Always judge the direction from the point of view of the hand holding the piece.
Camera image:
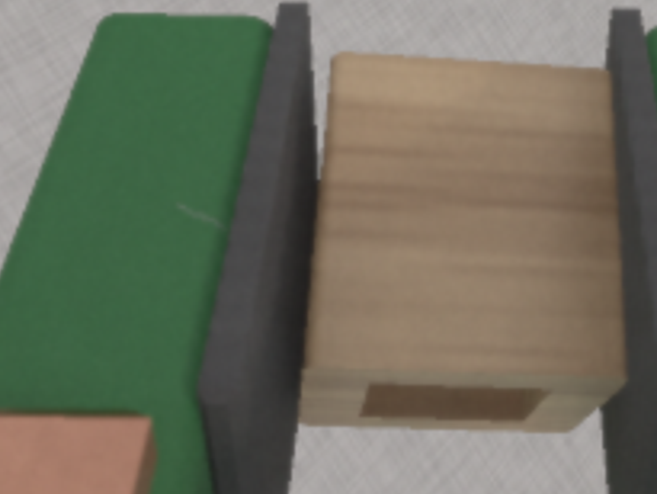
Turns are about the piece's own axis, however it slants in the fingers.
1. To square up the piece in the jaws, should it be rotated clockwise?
No
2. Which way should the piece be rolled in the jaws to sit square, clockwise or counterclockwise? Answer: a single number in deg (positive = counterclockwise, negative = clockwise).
6
